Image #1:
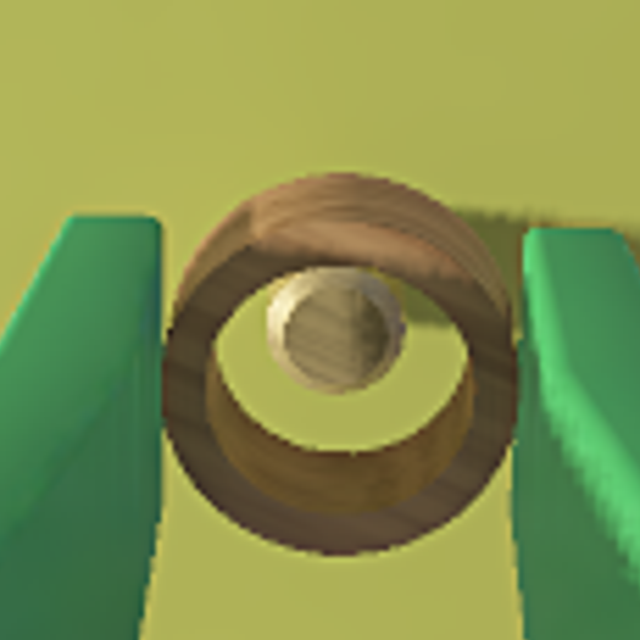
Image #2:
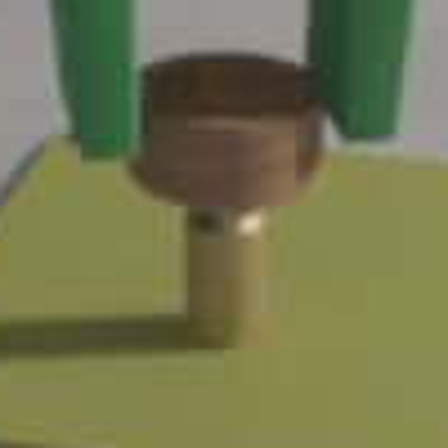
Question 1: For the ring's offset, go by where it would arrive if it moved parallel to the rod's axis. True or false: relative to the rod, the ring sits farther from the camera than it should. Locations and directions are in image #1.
False
